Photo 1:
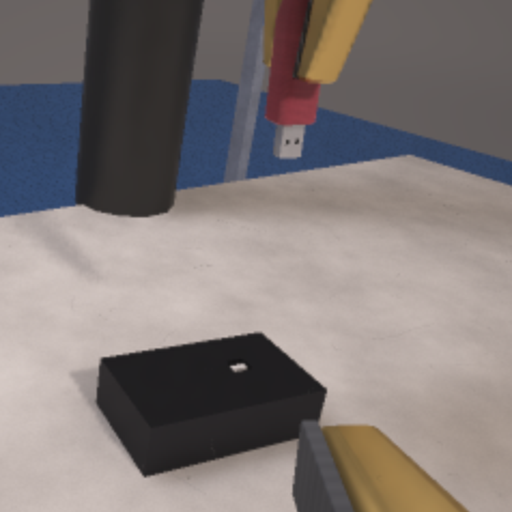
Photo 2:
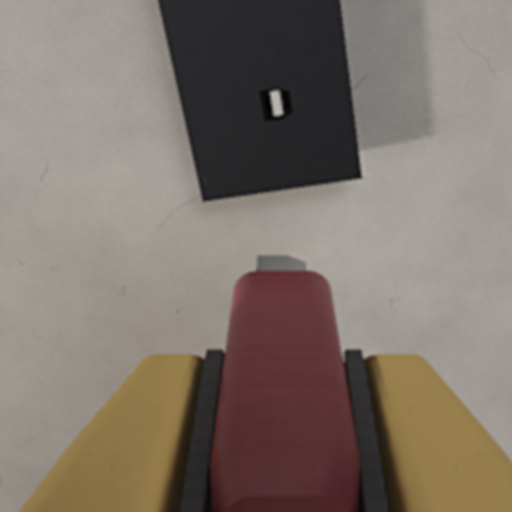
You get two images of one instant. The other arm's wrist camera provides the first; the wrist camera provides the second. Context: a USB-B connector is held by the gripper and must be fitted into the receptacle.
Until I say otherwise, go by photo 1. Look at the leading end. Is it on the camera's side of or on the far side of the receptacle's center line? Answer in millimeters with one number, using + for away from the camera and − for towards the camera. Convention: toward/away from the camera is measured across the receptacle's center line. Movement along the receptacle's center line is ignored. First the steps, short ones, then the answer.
Photo 1: leading end at [285, 155], receptacle at [238, 364]
Photo 2: leading end at [281, 278], receptacle at [276, 104]
Let g be the gap along the axis, d the offset away from photo 1's camera, and s the offset to the right in photo 1
s ≈ 1.9 mm
In photo 1 it looks 73.9 mm out along the axis: 0.85 g + 0.52 d = 73.9
In photo 2 it looks 1.5 mm across the axis (right is positive): 0.88 d - 0.48 s = 1.5
Solving: g = 85.3 mm, d = 2.7 mm
So: +2.7
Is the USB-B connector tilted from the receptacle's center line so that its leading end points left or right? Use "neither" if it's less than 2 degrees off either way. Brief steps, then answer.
Leading end at [285, 155]
30 mm back along its center line: [296, 65]
If it were straight, that would be at [302, 66]
The difference has a component of 6.3 px left
At about 3.11 px/mm, that's 6.3 / 3.11 = 2.0 mm
Its rear end leans asin(2.0 / 30) = 4° that way, so its leading end points right
So: Right
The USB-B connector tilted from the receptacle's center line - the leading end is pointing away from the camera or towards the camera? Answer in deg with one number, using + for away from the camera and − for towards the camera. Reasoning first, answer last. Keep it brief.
If it were straight, the USB-B connector would be seen about 76° from end-on
It's seen about 75° from end-on
Its rear end leans 76 - 75 = 1° towards the camera, so its leading end points away from the camera
So: +1
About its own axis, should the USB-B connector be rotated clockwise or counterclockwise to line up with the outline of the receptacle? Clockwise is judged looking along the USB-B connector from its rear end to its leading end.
Counterclockwise
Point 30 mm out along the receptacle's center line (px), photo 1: [251, 297]
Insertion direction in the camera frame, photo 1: [-0.10, 0.90, 0.42]
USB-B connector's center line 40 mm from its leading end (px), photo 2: [284, 459]
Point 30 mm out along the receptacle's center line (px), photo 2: [275, 141]
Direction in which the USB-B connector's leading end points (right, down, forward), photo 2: [-0.01, -0.32, 0.95]
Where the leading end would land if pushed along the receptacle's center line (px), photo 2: [281, 115]
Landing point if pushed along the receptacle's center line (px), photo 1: [243, 362]
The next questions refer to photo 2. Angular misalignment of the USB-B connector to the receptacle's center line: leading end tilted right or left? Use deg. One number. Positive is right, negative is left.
0
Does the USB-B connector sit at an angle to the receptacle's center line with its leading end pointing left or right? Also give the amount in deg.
0 degrees
